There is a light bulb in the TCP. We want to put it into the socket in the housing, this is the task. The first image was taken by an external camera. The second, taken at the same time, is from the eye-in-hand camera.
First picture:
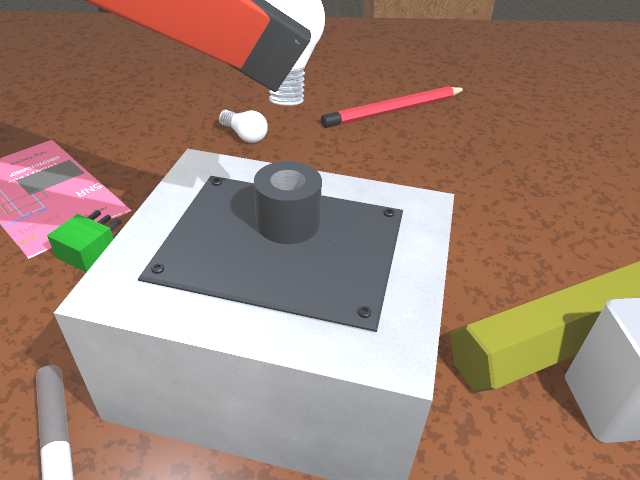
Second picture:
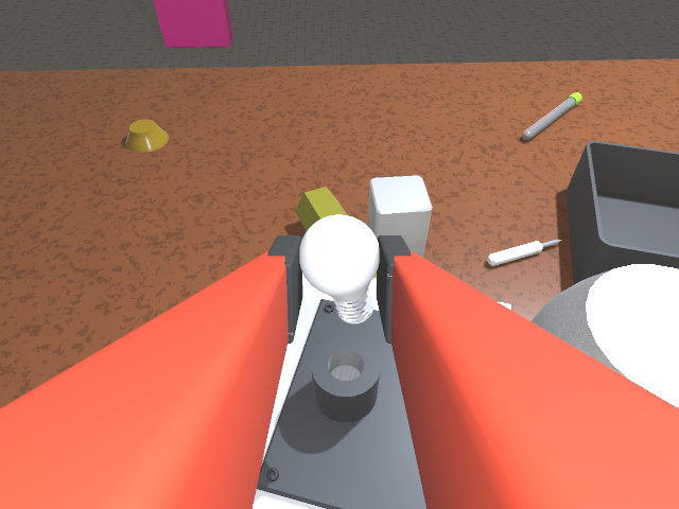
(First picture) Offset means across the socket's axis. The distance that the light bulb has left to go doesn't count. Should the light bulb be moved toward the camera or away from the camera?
away from the camera
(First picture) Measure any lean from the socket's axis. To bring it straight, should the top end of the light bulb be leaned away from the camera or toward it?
Lean it 12 degrees toward the camera.
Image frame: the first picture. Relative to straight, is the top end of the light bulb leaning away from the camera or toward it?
It leans 12 degrees away from the camera.
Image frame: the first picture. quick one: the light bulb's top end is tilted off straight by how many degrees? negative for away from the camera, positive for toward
-12°
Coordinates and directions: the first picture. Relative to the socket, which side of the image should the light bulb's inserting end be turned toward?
Right
